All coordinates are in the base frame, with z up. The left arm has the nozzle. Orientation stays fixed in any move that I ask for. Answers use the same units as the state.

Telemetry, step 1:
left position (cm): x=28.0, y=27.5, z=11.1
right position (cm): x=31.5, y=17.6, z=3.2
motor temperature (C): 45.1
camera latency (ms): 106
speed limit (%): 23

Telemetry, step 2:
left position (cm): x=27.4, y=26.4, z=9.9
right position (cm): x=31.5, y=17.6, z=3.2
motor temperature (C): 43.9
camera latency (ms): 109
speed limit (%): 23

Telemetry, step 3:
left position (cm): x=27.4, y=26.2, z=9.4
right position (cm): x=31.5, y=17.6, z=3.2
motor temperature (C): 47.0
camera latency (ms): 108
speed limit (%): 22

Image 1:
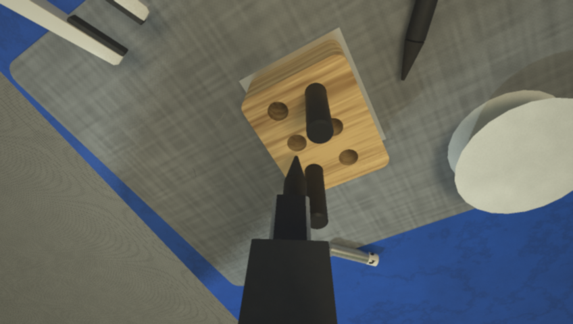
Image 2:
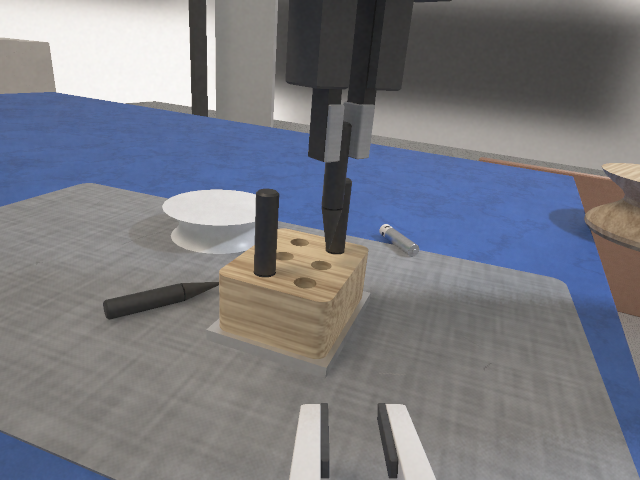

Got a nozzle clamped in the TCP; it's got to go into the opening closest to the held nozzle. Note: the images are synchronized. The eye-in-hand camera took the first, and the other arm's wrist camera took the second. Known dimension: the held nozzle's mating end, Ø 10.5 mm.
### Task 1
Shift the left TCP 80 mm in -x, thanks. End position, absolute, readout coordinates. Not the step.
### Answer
x=19.4, y=26.2, z=9.4

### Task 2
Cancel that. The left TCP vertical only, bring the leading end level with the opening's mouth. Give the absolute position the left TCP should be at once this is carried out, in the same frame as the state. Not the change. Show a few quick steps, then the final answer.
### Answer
Now at x=27.4, y=26.2, z=9.4
Move by x=0.0, y=0.0, z=-0.9
x: 27.4 + 0.0 = 27.4
y: 26.2 + 0.0 = 26.2
z: 9.4 - 0.9 = 8.5
=> x=27.4, y=26.2, z=8.5

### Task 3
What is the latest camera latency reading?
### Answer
108 ms

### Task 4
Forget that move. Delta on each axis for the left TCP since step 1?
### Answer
x=-0.6, y=-1.3, z=-1.7
